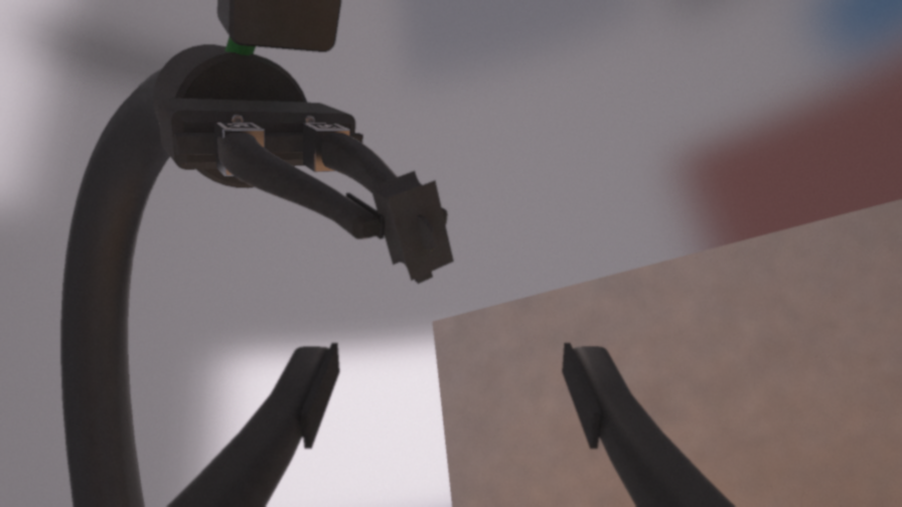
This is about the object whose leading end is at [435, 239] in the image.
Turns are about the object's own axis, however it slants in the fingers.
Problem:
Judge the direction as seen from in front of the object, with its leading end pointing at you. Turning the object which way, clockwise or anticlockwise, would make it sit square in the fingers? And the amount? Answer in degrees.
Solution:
18° clockwise
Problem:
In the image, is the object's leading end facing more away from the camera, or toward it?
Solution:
Toward
